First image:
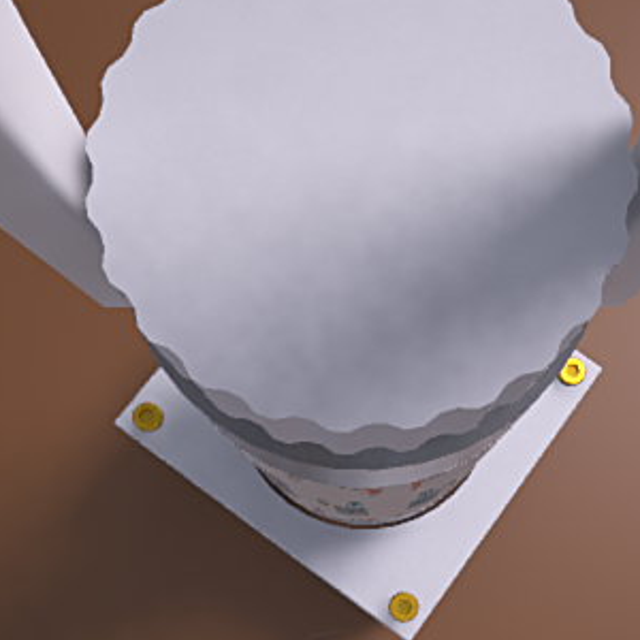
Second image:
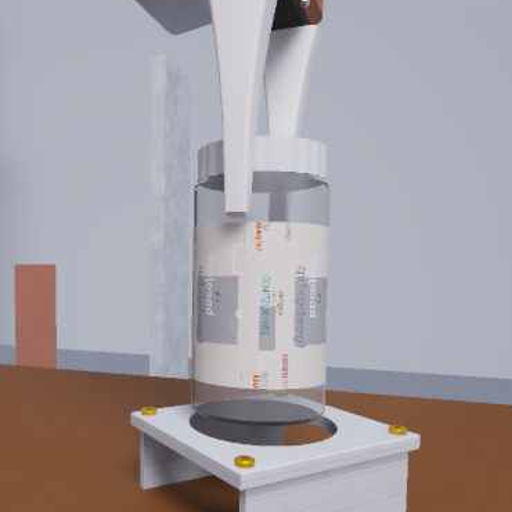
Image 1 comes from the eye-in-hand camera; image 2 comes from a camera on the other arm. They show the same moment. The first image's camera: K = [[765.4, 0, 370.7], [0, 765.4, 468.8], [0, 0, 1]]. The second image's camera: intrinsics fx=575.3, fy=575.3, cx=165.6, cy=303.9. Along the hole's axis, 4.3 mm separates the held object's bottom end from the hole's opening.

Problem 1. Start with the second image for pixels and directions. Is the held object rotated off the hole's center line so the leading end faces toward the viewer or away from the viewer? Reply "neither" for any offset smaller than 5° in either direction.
neither
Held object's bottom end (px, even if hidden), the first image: x=366, y=407
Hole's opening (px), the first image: x=365, y=402
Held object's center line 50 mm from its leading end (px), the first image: x=365, y=337
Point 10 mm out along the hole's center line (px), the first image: x=367, y=391
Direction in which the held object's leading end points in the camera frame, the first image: [0.00, 0.14, 0.99]
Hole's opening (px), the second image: x=261, y=422
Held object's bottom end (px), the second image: x=256, y=411
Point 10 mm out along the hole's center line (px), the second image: x=262, y=397
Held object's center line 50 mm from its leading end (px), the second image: x=259, y=283
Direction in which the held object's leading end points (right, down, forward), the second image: [-0.01, 1.00, 0.03]
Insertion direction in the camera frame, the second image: [-0.01, 1.00, 0.08]
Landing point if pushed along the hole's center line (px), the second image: x=256, y=421
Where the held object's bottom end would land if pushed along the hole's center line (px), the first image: x=365, y=411
